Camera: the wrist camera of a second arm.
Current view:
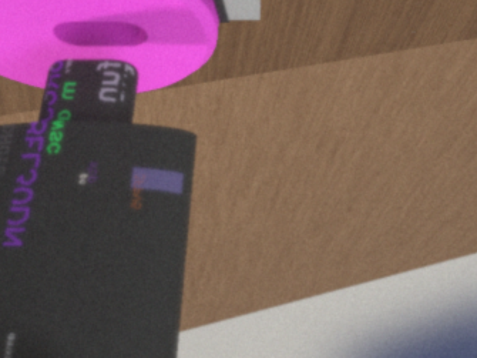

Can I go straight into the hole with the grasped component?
Yes. It's lined up and straight, so guide it straight in.
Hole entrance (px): (100, 34)
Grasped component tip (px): (94, 69)
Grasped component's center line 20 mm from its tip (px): (75, 178)
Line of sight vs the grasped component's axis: 63°
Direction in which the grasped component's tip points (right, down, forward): [0.00, -0.85, 0.52]
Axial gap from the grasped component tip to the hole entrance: 7 mm
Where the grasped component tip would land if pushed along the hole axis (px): (100, 34)
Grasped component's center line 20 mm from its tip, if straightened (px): (75, 178)
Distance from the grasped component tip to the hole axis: 0 mm
